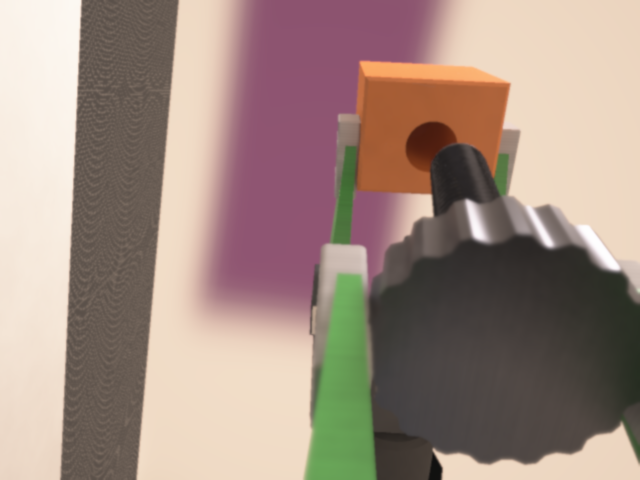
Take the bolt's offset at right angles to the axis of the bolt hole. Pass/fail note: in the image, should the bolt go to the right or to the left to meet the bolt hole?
To the left

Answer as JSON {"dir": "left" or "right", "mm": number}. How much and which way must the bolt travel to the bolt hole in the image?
{"dir": "left", "mm": 4.7}

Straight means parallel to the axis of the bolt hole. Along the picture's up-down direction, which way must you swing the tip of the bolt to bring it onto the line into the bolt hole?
Downward

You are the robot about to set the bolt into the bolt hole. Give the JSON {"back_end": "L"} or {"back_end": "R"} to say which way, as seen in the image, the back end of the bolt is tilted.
{"back_end": "L"}

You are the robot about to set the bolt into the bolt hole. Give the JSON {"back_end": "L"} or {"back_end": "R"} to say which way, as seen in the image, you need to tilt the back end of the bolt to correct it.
{"back_end": "R"}

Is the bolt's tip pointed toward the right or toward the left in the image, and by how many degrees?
Toward the right, 7°
